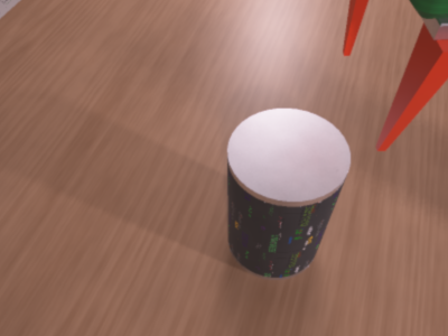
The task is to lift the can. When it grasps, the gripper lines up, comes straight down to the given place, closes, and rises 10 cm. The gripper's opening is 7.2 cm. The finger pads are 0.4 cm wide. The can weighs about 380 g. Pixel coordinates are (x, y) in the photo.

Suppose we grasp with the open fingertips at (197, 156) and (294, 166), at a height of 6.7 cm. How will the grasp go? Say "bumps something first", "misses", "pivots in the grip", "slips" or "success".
bumps something first
